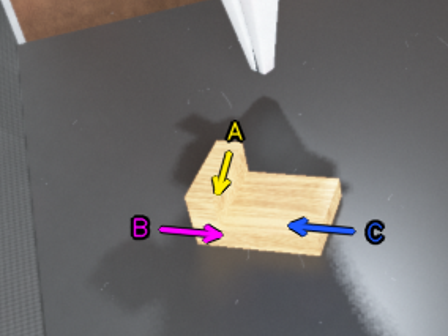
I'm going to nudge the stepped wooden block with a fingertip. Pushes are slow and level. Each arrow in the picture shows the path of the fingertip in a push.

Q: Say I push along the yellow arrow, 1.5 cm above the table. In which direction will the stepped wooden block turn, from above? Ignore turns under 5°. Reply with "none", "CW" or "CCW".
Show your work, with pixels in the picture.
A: The push goes from (229, 153) to (217, 192).
In the picture, it goes mostly down.
The center of mass is at (256, 203).
The push's line passes left of the center of mass.
Pushing down, left of the center of mass, turns it counterclockwise.
Answer: CCW
